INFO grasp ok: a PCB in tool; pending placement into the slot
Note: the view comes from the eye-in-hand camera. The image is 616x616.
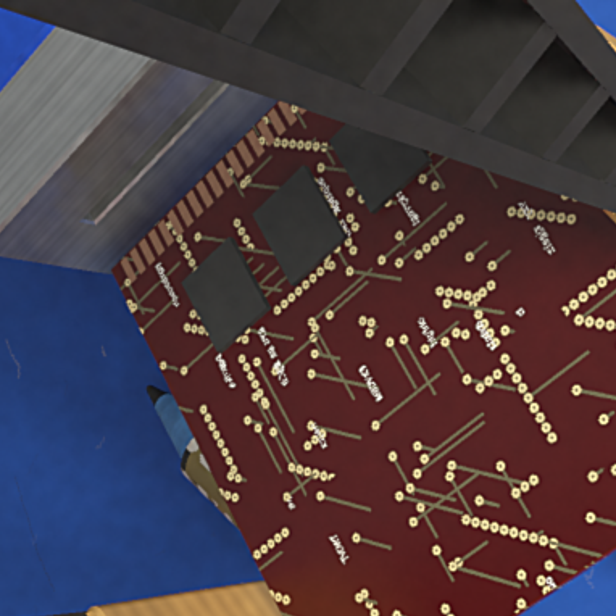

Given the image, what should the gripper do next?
It's lined up and straight, so guide it straight in.
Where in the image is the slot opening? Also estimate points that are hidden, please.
(242, 60)
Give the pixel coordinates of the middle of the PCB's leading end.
(271, 111)
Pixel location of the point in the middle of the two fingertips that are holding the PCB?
(477, 441)
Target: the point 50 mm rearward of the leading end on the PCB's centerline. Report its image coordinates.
(461, 445)
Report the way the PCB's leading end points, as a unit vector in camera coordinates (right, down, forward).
[-0.47, -0.83, 0.30]
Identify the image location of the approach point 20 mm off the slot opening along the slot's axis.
(311, 182)
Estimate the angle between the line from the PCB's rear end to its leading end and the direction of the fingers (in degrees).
89 deg
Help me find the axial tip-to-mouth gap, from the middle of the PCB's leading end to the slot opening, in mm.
9 mm
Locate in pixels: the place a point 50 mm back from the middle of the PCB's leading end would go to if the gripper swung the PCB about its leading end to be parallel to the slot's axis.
(462, 444)
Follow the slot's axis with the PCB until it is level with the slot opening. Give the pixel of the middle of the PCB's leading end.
(241, 60)
